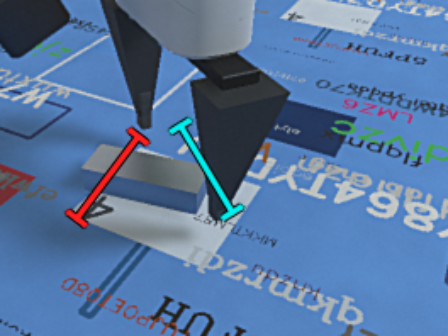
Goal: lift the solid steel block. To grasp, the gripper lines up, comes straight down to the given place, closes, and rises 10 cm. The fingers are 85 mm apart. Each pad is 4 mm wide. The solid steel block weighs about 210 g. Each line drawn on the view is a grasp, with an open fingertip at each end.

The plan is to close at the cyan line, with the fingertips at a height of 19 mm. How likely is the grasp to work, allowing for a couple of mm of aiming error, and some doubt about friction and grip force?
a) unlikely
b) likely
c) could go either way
a
